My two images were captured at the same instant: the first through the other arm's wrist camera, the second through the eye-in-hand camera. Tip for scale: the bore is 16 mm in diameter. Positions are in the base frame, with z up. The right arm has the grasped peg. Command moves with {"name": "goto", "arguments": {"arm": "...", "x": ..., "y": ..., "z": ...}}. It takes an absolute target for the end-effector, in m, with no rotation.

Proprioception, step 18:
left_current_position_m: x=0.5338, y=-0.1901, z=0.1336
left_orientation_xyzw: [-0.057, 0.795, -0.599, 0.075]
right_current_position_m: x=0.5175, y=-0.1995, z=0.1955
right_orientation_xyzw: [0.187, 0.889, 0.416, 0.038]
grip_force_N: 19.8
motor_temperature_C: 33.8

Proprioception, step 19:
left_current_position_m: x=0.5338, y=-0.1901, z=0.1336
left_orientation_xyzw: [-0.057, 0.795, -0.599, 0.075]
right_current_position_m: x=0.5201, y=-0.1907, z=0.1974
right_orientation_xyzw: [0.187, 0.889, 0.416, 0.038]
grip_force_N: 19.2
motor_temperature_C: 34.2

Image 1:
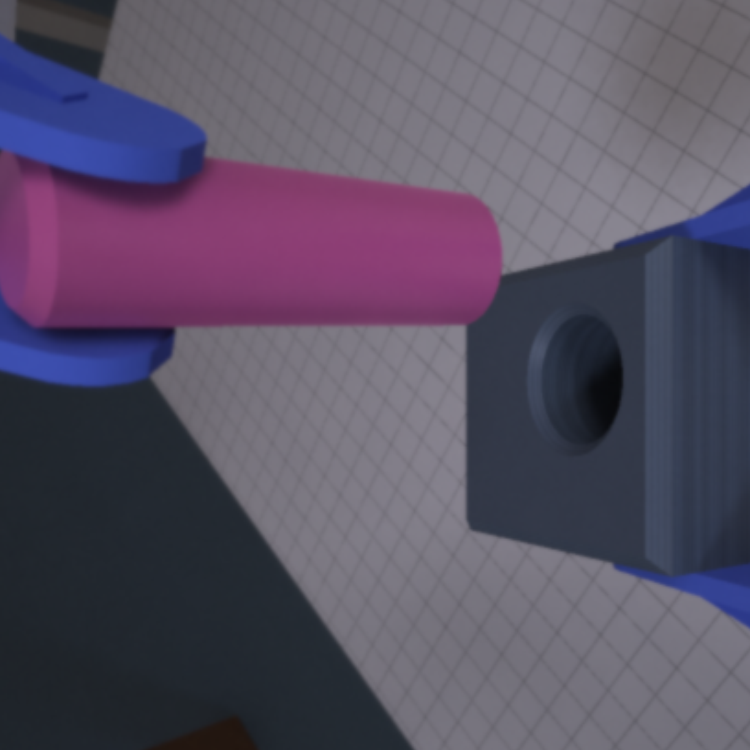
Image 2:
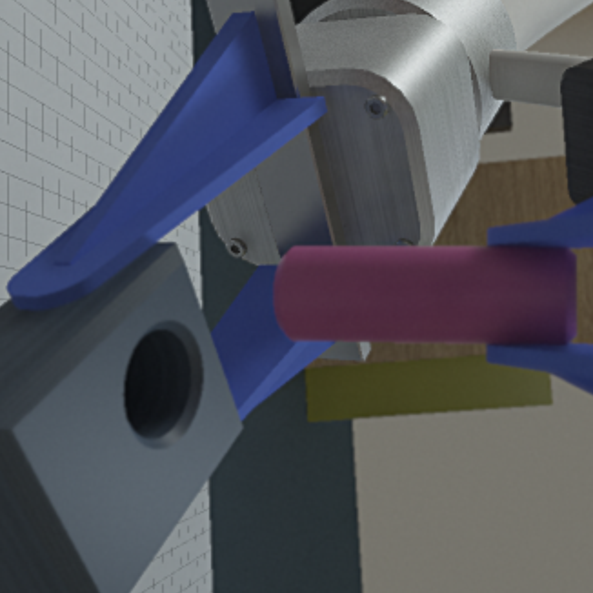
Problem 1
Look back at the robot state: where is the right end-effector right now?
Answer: x=0.5201, y=-0.1907, z=0.1974
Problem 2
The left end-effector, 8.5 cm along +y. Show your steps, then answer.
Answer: Now at x=0.5338, y=-0.1901, z=0.1336
Move by x=0.0000, y=0.0850, z=0.0000
x: 0.5338 + 0.0000 = 0.5338
y: -0.1901 + 0.0850 = -0.1051
z: 0.1336 + 0.0000 = 0.1336
=> {"name": "goto", "arguments": {"arm": "left", "x": 0.5338, "y": -0.1051, "z": 0.1336}}
